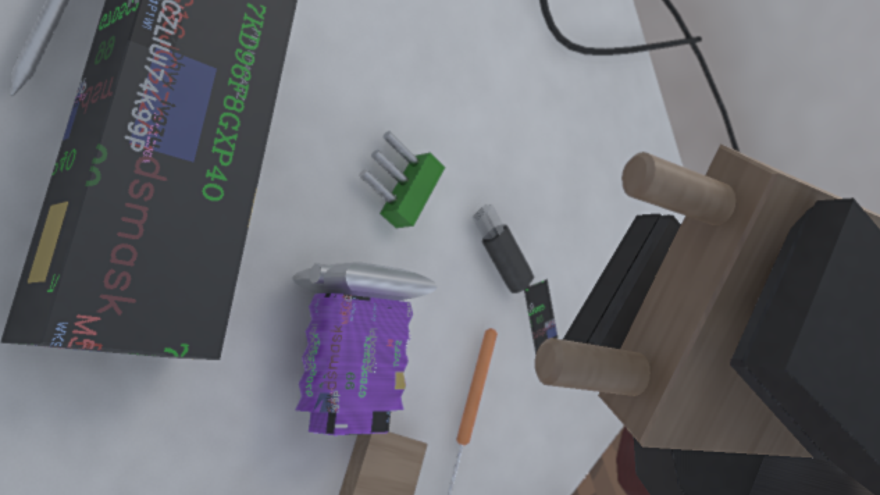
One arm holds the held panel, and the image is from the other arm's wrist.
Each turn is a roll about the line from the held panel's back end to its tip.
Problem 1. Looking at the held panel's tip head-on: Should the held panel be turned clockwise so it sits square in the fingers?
No
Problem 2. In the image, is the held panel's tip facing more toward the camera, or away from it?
Toward
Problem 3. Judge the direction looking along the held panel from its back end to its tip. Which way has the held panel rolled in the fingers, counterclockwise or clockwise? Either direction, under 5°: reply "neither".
Counterclockwise
